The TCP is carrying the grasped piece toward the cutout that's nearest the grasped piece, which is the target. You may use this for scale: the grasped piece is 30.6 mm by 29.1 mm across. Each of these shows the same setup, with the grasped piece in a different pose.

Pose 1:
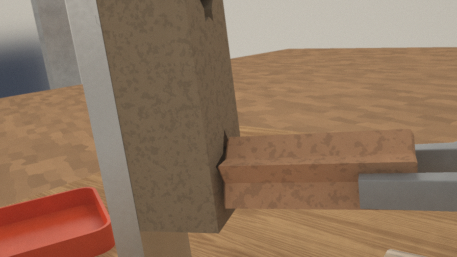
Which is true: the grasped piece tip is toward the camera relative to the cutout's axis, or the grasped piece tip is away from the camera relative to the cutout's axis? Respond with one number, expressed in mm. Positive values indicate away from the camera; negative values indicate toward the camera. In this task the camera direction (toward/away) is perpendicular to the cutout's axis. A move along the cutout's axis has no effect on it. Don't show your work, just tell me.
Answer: -5
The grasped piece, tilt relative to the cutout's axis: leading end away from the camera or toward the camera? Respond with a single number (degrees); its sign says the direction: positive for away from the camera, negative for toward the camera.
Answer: 0
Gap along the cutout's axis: 2 mm

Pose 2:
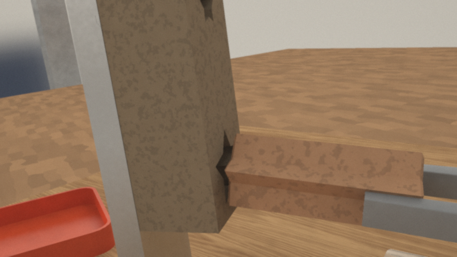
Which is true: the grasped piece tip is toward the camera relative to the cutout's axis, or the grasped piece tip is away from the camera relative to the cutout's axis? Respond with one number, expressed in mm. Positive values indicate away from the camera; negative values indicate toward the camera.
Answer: -4
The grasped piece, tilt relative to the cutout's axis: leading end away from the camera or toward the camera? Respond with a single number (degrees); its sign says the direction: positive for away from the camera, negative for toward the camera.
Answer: -3
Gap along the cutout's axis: 4 mm

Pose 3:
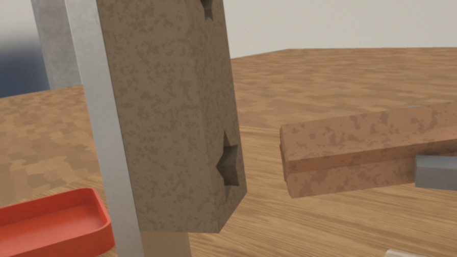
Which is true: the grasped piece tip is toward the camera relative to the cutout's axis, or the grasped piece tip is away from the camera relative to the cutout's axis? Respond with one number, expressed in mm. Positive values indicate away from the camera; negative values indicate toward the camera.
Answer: -2
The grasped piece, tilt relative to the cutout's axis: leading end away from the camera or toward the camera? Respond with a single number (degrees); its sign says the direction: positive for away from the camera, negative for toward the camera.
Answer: -16
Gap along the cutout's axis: 25 mm
